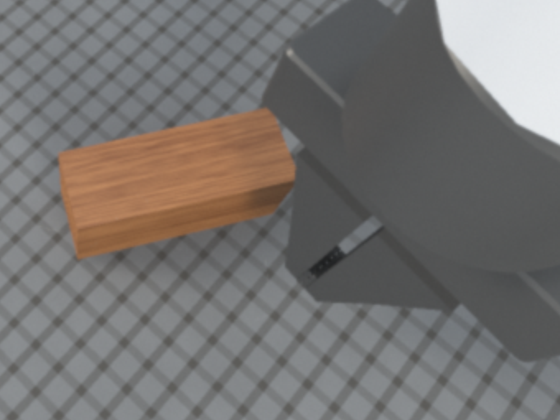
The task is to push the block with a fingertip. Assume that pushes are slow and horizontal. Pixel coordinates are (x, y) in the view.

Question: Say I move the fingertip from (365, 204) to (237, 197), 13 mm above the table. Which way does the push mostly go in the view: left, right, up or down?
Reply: left

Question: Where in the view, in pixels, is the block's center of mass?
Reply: (171, 185)

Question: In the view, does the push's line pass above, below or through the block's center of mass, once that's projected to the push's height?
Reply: Through it

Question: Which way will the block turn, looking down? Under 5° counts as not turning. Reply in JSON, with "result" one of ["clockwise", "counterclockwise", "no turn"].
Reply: {"result": "no turn"}
